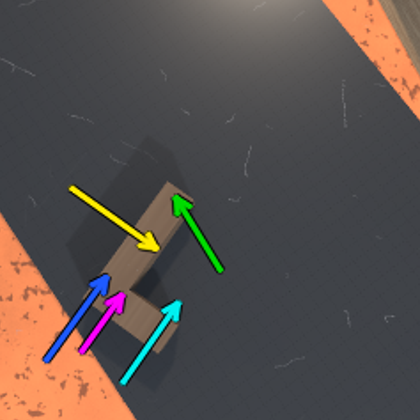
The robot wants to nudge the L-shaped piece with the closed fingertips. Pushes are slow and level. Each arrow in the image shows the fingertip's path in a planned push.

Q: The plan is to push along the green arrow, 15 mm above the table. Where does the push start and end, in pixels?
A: From (220, 270) to (176, 198)

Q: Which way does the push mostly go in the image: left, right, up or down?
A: up

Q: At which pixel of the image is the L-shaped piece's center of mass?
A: (142, 270)

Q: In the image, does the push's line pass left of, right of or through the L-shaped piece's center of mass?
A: Right of it

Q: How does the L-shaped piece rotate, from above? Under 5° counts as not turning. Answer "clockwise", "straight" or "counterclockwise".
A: counterclockwise
